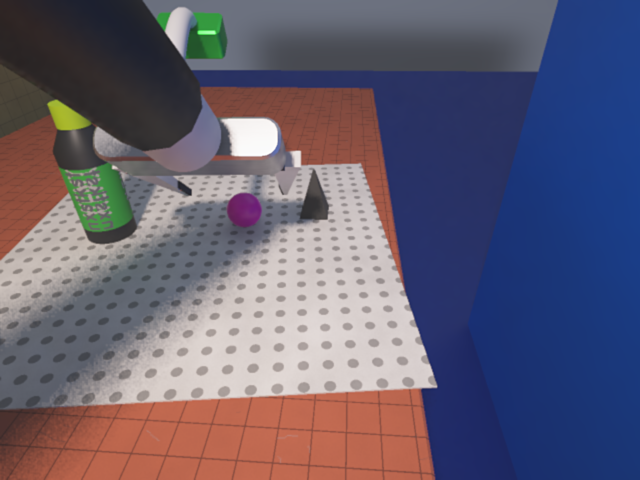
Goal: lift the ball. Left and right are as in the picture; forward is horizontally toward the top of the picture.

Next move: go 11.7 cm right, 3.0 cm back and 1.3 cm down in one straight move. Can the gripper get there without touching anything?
No.
